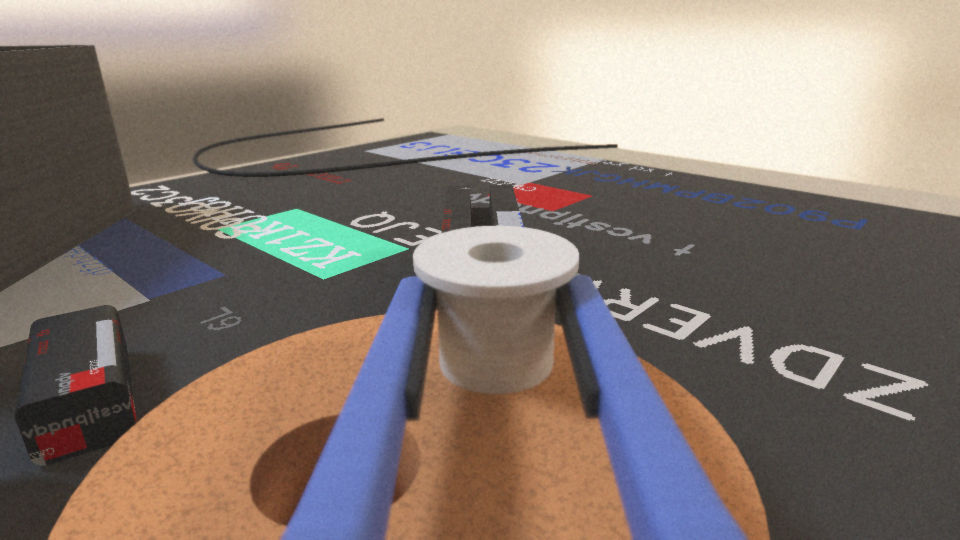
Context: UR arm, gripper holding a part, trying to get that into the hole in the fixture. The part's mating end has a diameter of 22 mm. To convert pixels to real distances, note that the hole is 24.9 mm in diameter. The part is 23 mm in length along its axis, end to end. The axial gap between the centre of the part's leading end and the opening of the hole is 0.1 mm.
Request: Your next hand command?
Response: Shift the part 27.7 mm left and 25.1 mm towards the camera. Then slide it straight in.

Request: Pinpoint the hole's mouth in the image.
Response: (337, 464)

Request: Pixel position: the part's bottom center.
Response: (496, 361)

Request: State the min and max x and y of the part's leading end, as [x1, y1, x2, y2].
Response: [440, 333, 552, 393]

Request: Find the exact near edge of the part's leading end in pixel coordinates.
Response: (505, 393)

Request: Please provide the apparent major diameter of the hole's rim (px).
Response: 175 px

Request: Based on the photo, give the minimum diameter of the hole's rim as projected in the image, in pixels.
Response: 111 px

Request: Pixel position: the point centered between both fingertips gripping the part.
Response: (495, 284)

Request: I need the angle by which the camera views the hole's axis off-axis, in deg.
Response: 50°

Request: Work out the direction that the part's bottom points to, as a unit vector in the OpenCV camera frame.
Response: [0.01, 0.92, 0.38]

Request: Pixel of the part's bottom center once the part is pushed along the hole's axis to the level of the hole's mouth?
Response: (496, 361)
